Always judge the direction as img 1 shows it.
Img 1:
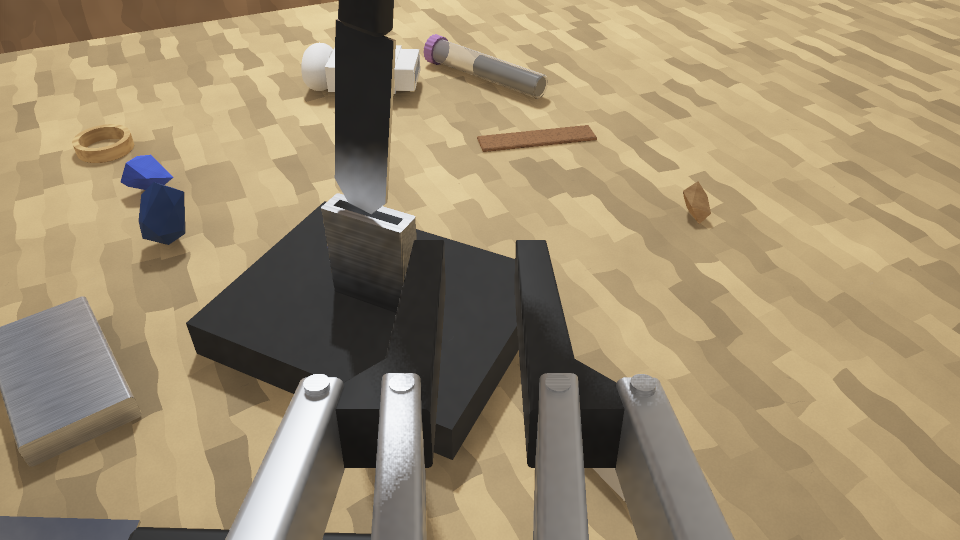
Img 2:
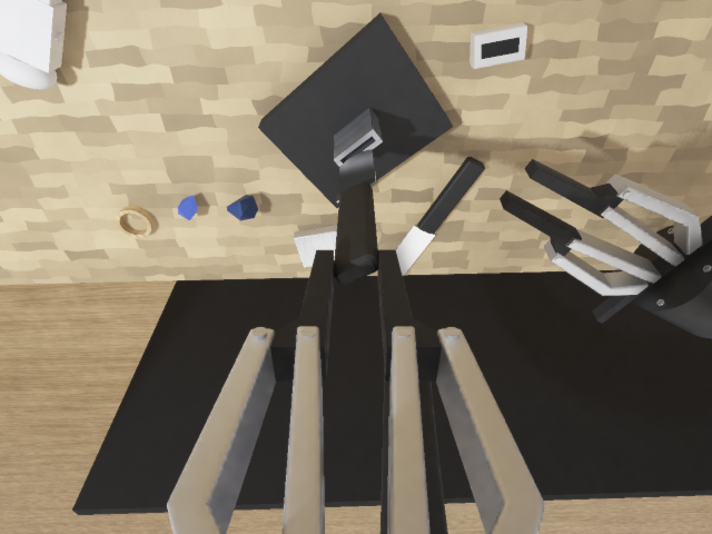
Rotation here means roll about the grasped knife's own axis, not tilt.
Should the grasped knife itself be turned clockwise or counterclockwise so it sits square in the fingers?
clockwise
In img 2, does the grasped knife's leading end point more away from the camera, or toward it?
away
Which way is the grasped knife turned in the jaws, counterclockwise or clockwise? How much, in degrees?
counterclockwise, 29 degrees
